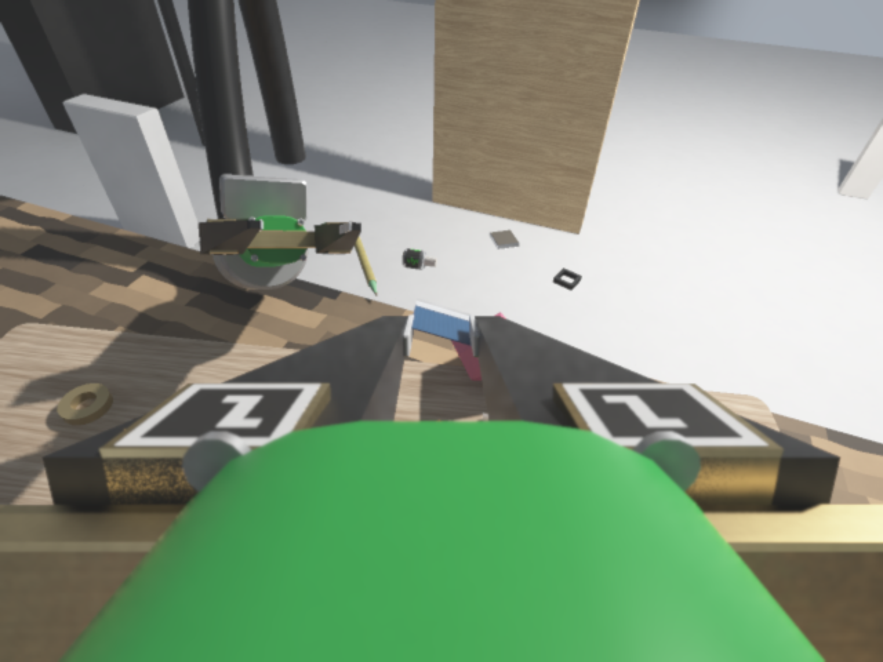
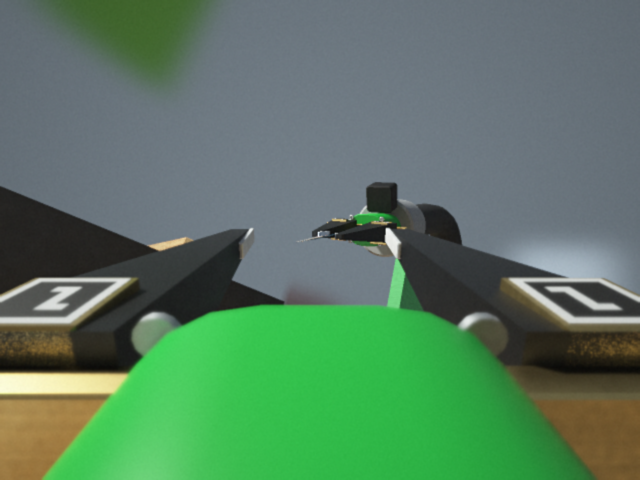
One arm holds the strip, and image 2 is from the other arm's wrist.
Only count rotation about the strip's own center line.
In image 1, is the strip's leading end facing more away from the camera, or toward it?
Away
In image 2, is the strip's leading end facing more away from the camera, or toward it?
Toward
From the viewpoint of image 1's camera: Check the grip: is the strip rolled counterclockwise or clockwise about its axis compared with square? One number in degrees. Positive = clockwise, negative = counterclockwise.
16.7
